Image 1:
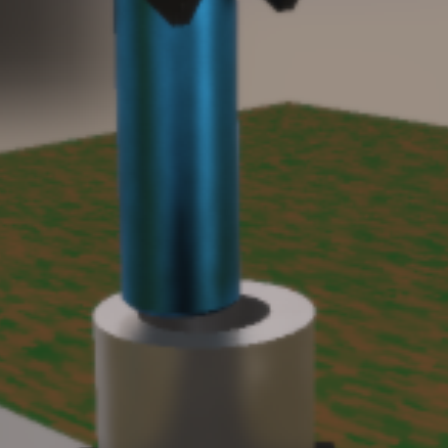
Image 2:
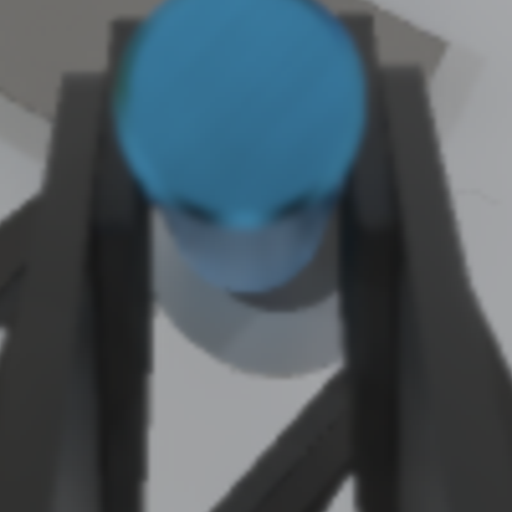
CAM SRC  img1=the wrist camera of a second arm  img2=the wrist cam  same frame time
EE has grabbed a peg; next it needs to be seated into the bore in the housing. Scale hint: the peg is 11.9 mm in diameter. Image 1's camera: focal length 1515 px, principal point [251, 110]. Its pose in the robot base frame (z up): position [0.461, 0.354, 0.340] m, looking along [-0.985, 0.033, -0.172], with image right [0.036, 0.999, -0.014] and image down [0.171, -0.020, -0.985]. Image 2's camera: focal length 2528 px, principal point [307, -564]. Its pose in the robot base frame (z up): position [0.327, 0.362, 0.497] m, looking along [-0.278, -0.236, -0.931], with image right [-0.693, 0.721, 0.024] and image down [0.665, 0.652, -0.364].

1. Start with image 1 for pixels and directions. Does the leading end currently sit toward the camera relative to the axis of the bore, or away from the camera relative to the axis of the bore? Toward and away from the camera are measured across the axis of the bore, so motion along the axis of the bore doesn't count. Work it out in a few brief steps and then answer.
Leading end at [181, 301], bore at [204, 311]
Gap along the axis ≈ 1.5 mm
Pushed straight in, it lands at [181, 315]
Its miss has a component of 4.2 px toward the camera
Scale that way ≈ 3.13 px/mm
Offset = 4.2 / 3.13 = 1.3 mm
=> toward
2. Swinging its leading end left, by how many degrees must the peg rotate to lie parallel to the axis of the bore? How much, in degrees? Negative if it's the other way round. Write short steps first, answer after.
Leading end at [181, 301]
20 mm back along its center line: [177, 103]
If it were straight, that would be at [177, 103]
The difference has a component of 0.0 px left
At about 10.29 px/mm, that's 0.0 / 10.29 = 0.0 mm
Its rear end leans asin(0.0 / 20) = 0° that way
=> 0
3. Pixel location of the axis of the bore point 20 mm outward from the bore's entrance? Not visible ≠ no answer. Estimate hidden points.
[201, 116]
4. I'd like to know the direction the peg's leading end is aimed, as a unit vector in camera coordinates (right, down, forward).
[0.01, 0.98, 0.18]
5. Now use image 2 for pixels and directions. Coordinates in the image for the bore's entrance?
[281, 220]
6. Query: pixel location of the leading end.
[247, 211]
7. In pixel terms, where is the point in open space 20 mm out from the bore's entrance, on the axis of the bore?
[283, 201]
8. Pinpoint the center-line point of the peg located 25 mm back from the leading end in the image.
[245, 185]
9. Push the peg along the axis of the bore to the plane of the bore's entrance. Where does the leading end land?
[247, 212]
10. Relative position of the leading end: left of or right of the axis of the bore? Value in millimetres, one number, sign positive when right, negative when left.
-2.6
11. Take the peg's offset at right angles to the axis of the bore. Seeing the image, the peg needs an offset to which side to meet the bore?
The right
